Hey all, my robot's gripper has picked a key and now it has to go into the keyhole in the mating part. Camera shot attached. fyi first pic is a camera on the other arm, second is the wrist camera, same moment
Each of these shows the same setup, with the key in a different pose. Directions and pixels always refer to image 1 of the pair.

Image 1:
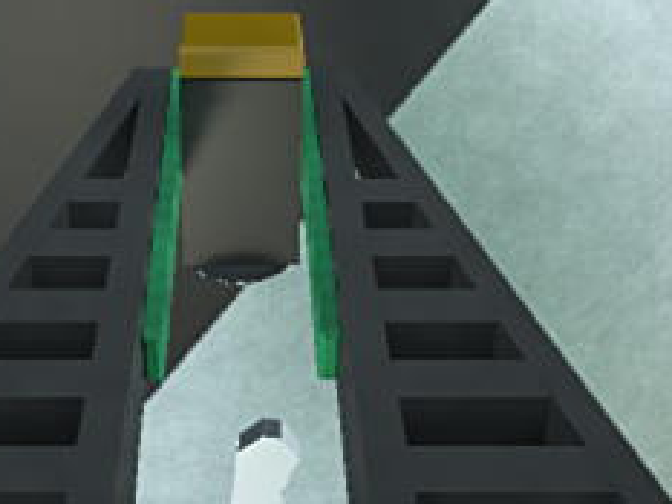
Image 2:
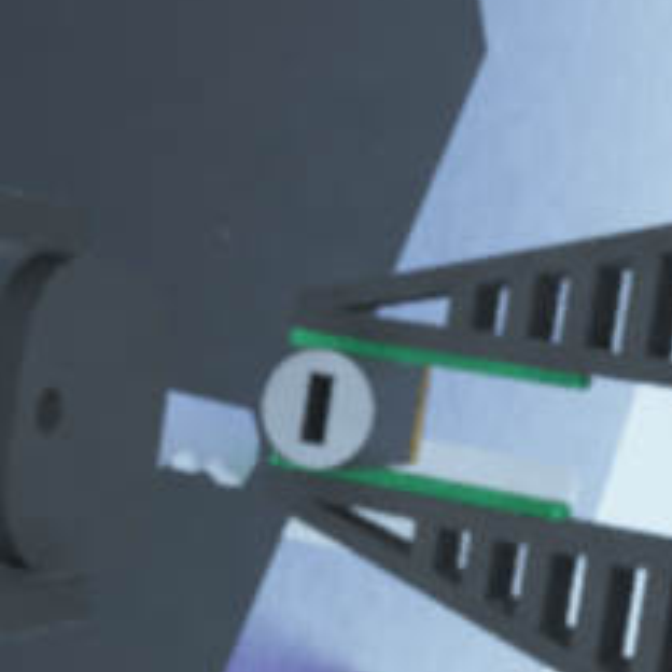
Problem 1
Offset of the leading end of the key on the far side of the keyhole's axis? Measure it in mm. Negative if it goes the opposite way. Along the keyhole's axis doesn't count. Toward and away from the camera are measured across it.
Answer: -2.9

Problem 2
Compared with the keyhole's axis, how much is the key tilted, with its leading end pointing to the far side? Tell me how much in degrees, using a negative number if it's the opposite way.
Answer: 0

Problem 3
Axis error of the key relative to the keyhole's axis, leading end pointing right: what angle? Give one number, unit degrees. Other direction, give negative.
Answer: 5

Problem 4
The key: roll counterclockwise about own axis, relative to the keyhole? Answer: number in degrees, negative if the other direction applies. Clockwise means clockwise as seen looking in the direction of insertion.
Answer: 3

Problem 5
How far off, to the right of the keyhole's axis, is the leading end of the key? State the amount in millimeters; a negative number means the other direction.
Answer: 3.8

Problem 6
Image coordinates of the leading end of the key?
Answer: [272, 428]

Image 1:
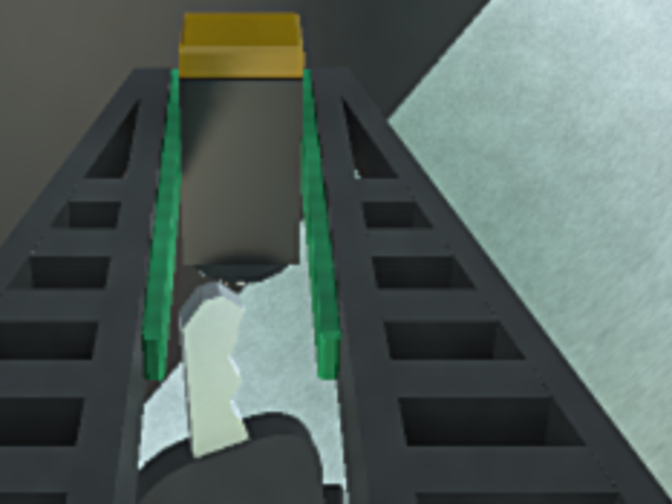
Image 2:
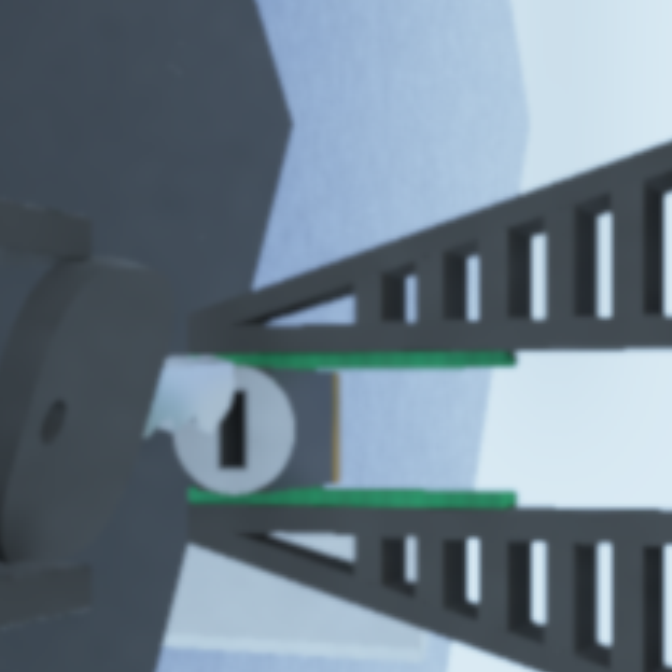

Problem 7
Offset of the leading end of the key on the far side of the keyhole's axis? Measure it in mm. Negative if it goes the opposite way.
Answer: -0.9

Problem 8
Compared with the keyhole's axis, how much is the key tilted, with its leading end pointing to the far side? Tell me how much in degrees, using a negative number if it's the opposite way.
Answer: 0

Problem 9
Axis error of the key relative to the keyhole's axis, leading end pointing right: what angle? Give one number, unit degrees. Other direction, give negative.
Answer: -3

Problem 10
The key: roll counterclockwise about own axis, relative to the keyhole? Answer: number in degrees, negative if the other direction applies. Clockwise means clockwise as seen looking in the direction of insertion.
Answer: -19

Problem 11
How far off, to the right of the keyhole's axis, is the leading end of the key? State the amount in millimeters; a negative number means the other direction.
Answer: -3.7

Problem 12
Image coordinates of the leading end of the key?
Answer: [210, 291]
